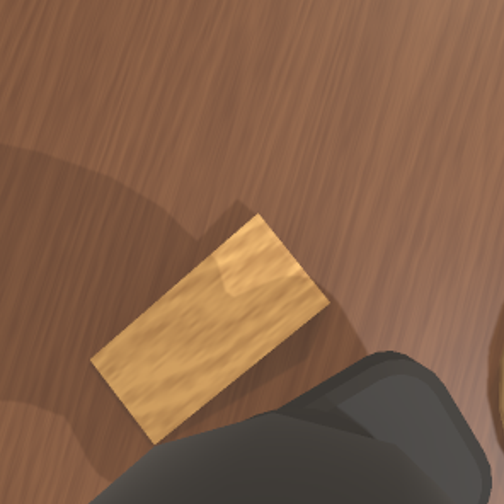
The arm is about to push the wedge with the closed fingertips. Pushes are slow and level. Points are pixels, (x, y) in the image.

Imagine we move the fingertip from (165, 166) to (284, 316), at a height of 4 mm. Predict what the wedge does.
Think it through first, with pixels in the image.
In the image, it goes mostly down.
The center of mass is at (230, 313).
The push's line passes right of the center of mass.
Pushing down, right of the center of mass, turns it clockwise.
Answer: It slides, and turns clockwise by about 35° (seen from above).
